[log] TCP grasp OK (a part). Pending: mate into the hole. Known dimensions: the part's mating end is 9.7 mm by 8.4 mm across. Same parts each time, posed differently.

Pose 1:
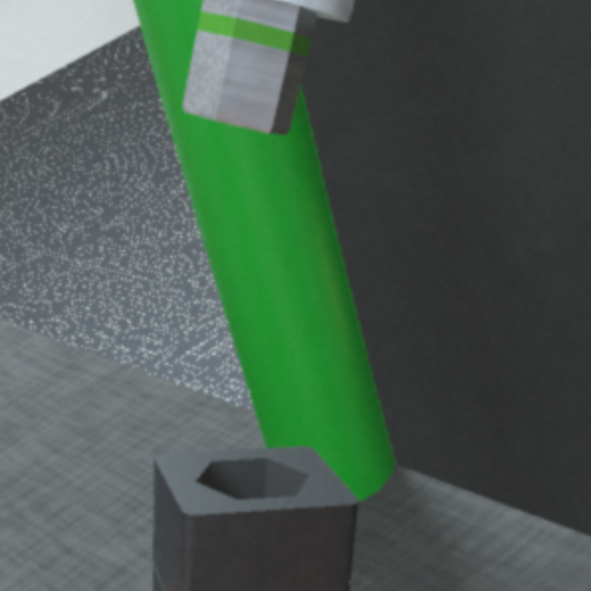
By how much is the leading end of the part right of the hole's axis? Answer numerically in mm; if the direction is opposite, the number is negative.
-3.0

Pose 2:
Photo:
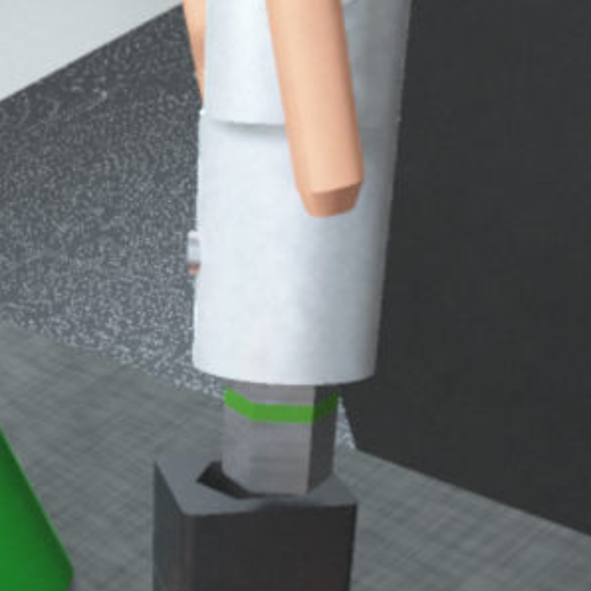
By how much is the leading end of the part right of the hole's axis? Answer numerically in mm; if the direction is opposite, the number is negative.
2.2

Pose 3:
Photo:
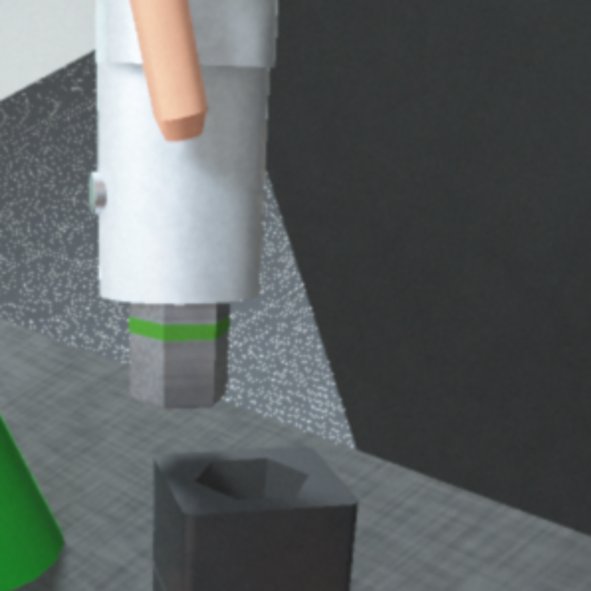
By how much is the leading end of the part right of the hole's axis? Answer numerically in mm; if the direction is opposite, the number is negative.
-7.3

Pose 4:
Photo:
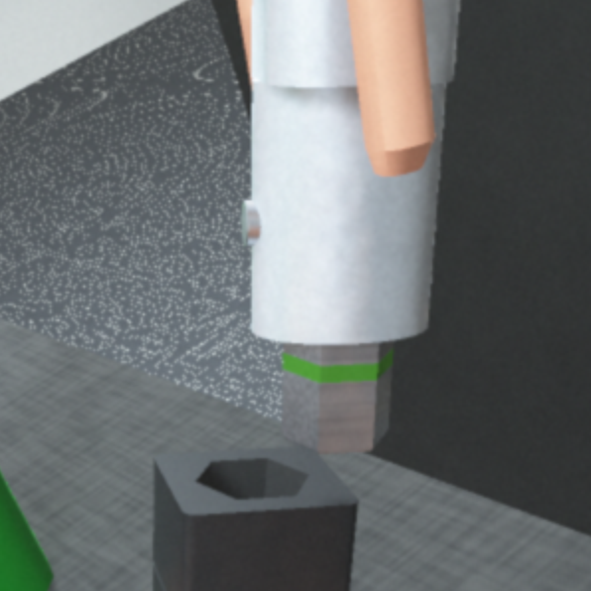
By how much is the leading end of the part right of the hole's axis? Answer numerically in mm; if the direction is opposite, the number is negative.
7.3

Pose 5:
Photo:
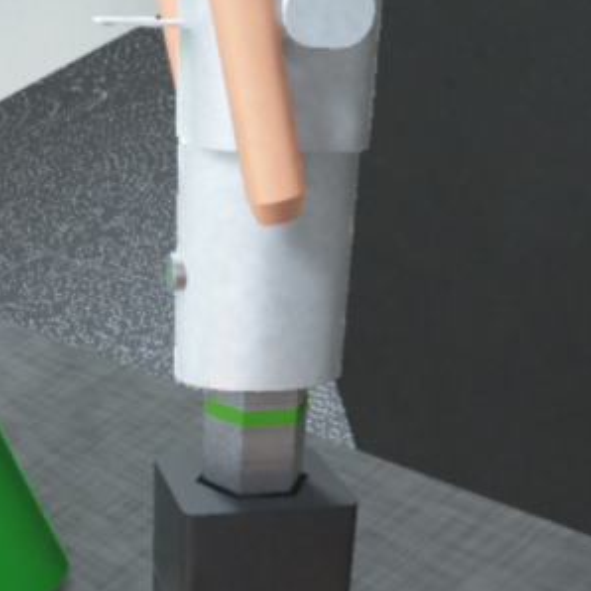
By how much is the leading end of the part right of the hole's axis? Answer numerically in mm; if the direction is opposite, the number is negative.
0.0

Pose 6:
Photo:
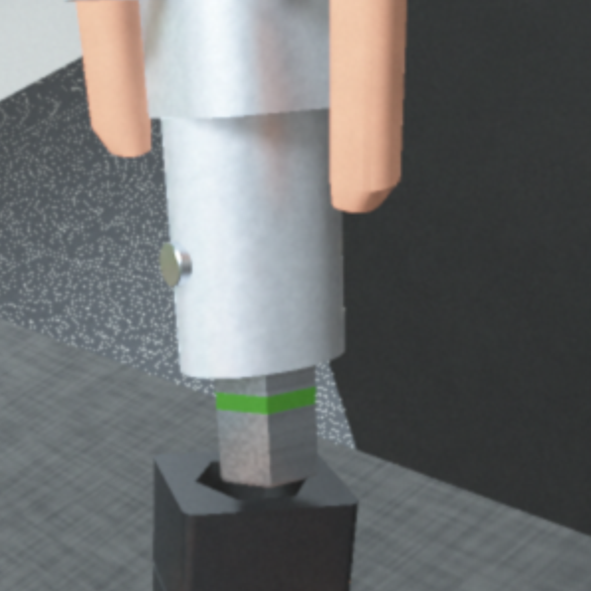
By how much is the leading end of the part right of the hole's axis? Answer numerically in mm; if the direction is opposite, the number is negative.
1.4

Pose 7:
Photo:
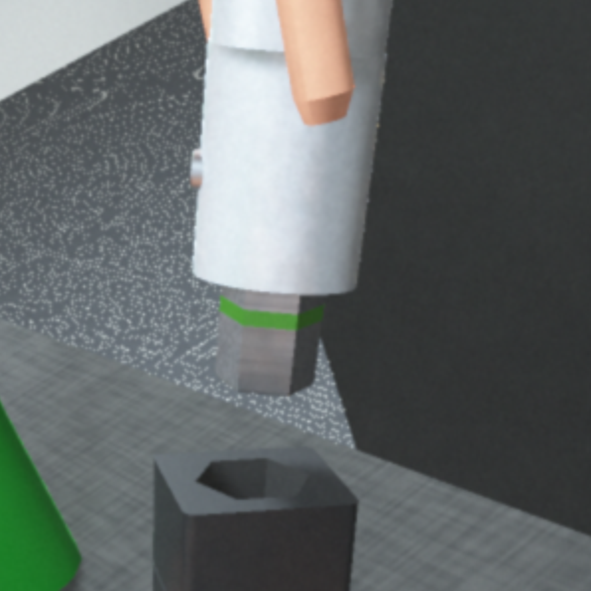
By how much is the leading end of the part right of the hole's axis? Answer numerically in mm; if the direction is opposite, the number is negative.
0.6
